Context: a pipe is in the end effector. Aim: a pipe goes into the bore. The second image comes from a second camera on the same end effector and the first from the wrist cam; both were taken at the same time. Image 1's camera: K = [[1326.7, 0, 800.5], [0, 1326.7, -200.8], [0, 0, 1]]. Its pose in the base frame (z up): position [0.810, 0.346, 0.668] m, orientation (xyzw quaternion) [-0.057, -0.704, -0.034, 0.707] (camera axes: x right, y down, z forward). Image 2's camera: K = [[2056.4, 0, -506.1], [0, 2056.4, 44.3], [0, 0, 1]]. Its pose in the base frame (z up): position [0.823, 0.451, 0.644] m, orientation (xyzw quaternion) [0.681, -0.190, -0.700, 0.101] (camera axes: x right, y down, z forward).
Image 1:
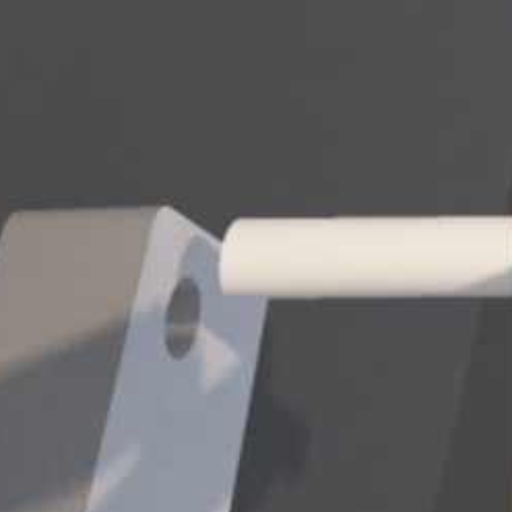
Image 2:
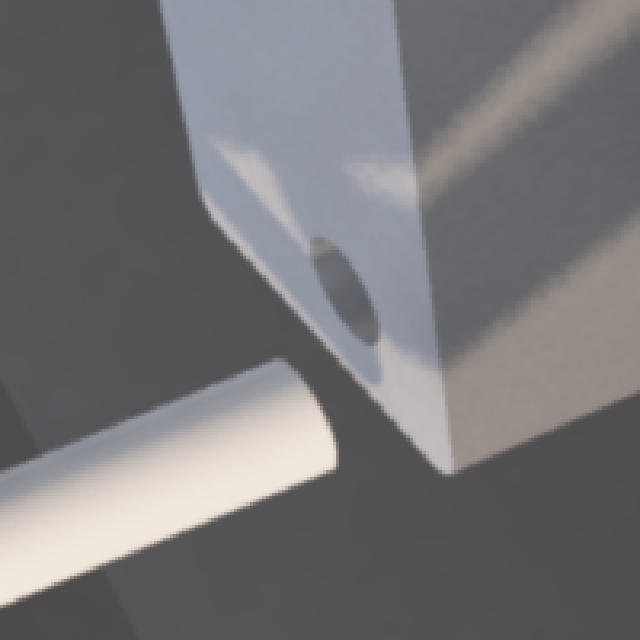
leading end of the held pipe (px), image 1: (236, 258)
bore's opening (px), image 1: (183, 317)
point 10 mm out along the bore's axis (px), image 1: (264, 315)
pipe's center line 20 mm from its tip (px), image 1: (400, 256)
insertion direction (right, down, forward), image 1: [-1.00, 0.03, 0.00]
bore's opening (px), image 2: (344, 290)
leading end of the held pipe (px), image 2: (303, 413)
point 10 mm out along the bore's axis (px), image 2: (228, 341)
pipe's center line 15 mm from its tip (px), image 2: (127, 486)
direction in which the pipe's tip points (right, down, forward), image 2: [0.92, -0.38, 0.00]
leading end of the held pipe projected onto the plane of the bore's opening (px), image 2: (387, 377)
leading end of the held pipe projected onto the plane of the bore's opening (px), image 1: (177, 260)
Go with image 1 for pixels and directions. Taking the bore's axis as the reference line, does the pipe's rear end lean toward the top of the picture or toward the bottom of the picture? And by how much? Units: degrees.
down, 1°
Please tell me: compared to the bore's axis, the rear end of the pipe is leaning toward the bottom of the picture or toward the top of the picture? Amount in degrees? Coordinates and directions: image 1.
down, 1°
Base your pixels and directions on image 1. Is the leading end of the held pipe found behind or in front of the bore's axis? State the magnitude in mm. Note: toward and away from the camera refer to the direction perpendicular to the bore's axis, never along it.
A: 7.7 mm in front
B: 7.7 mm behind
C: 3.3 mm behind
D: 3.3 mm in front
D
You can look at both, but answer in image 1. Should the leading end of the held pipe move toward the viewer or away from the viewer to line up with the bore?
away
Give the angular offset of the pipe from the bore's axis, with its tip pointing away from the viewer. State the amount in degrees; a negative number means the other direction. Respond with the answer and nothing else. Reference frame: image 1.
0
